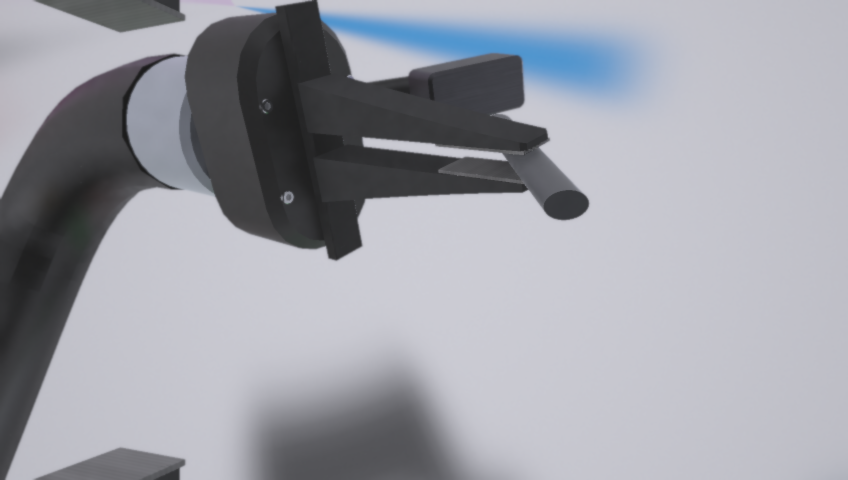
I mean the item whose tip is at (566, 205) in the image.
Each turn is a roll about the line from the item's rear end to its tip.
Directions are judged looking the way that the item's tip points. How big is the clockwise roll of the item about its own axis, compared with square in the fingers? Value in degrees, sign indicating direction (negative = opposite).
-6
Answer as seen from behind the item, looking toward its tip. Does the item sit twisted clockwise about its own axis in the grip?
No
